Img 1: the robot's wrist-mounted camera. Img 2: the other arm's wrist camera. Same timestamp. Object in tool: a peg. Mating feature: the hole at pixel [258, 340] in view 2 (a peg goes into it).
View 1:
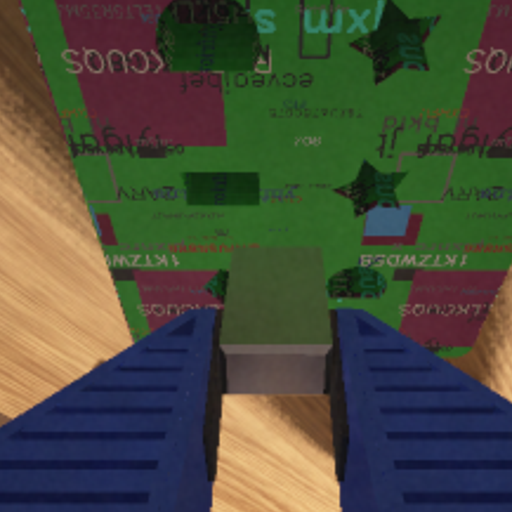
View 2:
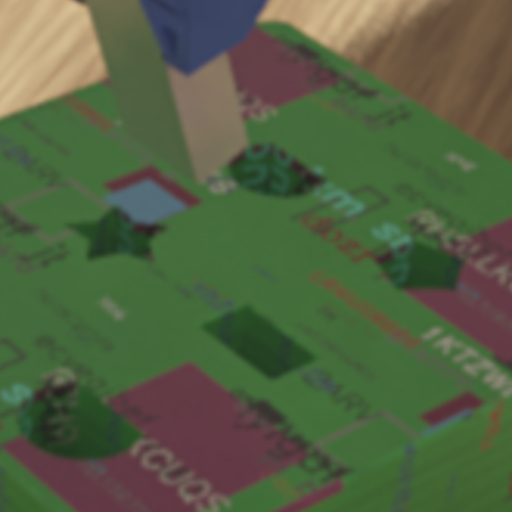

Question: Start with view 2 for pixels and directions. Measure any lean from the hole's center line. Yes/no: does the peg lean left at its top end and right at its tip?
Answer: yes

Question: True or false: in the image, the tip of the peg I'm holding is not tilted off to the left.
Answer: True

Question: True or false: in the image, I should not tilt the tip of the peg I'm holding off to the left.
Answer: False

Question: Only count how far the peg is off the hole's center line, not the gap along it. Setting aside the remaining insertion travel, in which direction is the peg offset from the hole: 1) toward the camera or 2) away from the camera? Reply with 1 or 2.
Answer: 2

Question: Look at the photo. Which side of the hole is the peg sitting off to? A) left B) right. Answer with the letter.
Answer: A

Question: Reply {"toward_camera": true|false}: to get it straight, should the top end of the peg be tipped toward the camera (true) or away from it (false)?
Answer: {"toward_camera": false}

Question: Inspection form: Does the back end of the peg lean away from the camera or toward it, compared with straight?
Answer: The back end leans 15° toward the camera.
